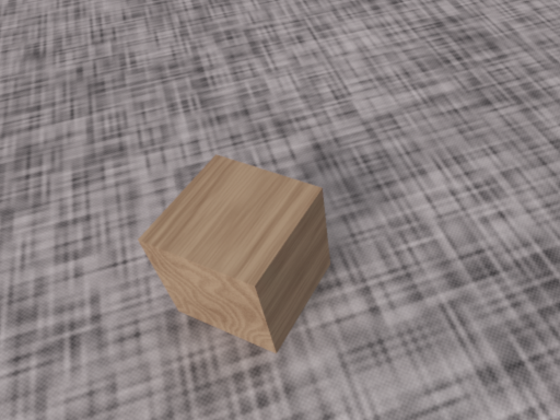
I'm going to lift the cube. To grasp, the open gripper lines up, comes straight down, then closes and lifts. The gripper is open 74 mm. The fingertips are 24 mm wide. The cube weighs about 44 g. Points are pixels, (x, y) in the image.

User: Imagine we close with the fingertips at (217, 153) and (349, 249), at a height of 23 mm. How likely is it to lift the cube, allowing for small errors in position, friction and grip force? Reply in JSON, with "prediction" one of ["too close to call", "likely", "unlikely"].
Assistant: {"prediction": "too close to call"}
